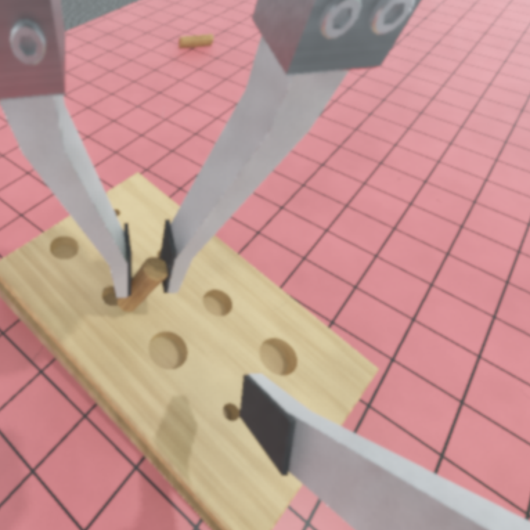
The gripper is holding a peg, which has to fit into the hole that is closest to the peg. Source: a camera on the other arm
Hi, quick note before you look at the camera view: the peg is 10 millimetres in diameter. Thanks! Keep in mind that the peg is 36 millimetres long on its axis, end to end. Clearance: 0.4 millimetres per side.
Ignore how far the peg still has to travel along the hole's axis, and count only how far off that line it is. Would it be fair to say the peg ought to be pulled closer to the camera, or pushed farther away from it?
pushed
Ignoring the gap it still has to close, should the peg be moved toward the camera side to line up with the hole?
No
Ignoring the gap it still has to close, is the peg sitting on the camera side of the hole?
Yes
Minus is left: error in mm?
7 mm
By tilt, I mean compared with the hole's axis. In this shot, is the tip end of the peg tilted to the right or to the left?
It's tilted to the left.
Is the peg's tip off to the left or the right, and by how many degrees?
The left, 11°
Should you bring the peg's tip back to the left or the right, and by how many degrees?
The right, 11°
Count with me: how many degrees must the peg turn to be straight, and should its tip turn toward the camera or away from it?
2 degrees, toward the camera.
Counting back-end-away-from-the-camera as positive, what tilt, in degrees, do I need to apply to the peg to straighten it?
2 degrees
